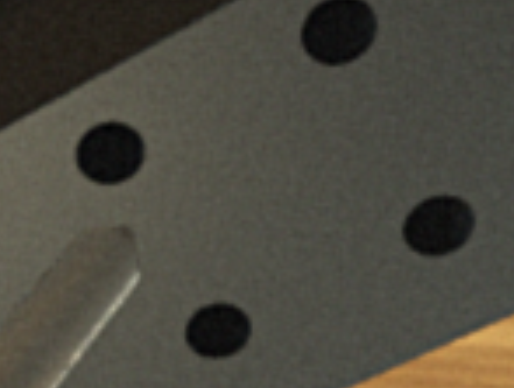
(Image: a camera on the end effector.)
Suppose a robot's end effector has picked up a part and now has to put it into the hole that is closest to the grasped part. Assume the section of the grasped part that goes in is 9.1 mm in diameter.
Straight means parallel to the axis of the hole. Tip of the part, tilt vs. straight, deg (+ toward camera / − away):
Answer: -5.3°
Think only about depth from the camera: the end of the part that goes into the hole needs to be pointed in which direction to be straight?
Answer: Toward the camera
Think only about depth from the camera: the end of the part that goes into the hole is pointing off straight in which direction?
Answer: Away from the camera
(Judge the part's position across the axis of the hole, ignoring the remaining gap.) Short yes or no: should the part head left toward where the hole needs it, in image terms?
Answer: Yes
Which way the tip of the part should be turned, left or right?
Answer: It should be turned to the left.
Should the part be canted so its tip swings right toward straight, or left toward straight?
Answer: Left
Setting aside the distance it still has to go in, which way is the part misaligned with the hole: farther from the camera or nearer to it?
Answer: Nearer
